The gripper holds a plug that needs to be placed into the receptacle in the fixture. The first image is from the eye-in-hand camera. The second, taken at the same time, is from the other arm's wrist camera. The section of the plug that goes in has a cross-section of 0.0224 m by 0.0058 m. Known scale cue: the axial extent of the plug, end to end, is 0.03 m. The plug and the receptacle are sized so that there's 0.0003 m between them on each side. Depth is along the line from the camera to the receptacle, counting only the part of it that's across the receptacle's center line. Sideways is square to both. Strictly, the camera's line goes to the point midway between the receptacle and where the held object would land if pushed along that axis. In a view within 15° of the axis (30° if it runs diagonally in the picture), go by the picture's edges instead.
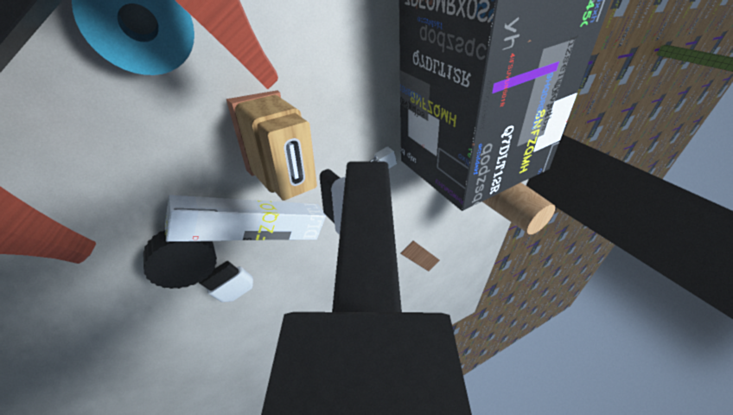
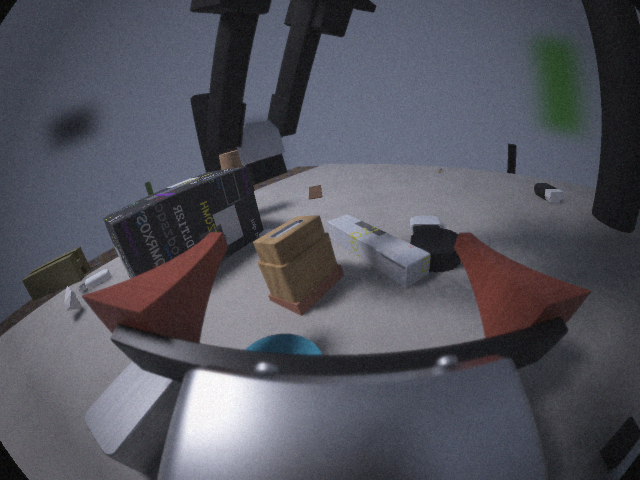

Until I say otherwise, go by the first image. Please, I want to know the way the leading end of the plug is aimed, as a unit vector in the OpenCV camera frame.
[-0.60, -0.50, 0.62]
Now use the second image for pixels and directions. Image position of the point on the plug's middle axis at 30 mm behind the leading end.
(254, 124)
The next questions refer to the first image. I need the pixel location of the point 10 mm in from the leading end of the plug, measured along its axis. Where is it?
(340, 204)
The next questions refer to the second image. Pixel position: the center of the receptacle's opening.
(287, 228)
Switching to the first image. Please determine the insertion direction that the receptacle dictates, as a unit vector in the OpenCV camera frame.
[-0.60, -0.51, 0.61]
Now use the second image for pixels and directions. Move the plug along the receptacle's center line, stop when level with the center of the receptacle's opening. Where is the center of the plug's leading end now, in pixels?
(287, 228)
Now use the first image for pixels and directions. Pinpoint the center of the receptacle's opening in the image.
(295, 163)
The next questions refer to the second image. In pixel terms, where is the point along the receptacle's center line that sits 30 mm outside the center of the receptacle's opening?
(270, 175)
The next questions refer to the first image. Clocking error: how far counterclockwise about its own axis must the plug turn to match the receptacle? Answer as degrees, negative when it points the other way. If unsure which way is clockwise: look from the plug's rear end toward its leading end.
0.0
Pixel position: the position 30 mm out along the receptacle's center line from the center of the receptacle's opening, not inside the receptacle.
(329, 194)
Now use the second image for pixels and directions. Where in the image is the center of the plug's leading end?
(271, 178)
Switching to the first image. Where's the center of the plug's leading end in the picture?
(327, 192)
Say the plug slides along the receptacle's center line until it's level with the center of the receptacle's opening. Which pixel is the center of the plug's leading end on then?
(294, 163)
